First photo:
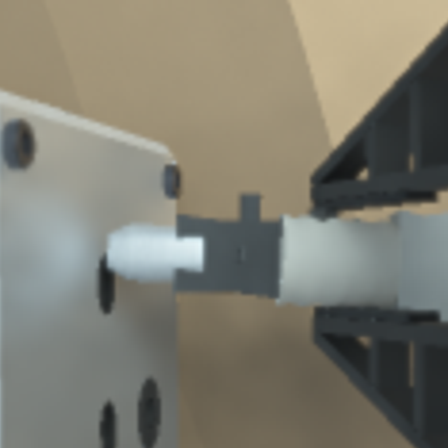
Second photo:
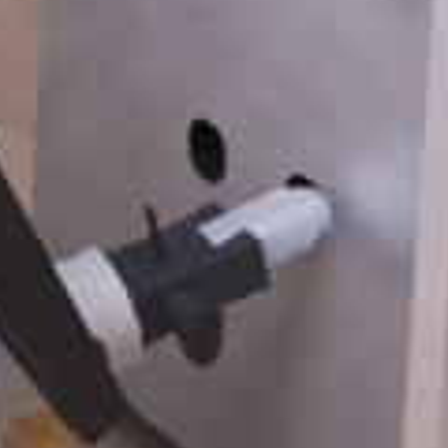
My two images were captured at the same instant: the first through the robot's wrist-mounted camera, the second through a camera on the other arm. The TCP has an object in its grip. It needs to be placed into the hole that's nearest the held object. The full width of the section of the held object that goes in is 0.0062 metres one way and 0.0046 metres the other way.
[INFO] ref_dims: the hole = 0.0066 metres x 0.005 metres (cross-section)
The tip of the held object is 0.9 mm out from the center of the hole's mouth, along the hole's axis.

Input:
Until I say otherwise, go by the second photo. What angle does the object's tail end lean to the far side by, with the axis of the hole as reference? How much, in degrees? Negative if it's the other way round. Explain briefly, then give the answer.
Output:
If it were straight, the object would be seen about 59° from end-on
It's seen about 70° from end-on
Its tail end leans 70 - 59 = 11° to the far side, so its tip points to the near side
Answer: 11
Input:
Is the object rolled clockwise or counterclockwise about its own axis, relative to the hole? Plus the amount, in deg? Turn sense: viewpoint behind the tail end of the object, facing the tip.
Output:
Clockwise, 3°
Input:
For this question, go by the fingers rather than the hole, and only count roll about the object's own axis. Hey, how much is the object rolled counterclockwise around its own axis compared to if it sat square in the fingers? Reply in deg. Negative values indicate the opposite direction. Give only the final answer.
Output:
-3
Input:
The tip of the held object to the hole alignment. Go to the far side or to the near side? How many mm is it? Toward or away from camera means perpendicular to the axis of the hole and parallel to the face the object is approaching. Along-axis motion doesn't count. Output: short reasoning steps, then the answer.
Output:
The second photo: tip at (320, 205), hole at (304, 209)
The first photo: tip at (108, 250), hole at (106, 284)
Let g be the gap along the axis, d the offset away from the second photo's camera, and s the offset downward in the second photo
s ≈ 0.0 mm
In the second photo it looks -1.3 mm out along the axis: 0.86 g + 0.51 d = -1.3
In the first photo it looks -3.7 mm across the axis (down is positive): 0.92 d - 0.4 s = -3.7
Solving: g = 0.9 mm, d = -4.0 mm
Answer: Far side, 4.0 mm
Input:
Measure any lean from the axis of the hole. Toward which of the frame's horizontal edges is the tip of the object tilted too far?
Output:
Toward the top edge
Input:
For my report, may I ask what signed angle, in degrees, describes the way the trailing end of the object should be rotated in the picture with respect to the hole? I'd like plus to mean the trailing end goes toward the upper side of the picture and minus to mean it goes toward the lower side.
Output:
+15°
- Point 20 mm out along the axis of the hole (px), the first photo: (282, 282)
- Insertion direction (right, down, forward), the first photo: [-0.95, 0.01, 0.31]
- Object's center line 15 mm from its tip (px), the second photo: (157, 283)
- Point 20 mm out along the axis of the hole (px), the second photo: (88, 247)
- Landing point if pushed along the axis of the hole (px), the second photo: (329, 204)
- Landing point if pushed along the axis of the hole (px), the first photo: (101, 251)
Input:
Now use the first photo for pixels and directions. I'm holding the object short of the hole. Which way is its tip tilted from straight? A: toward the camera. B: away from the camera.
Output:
A
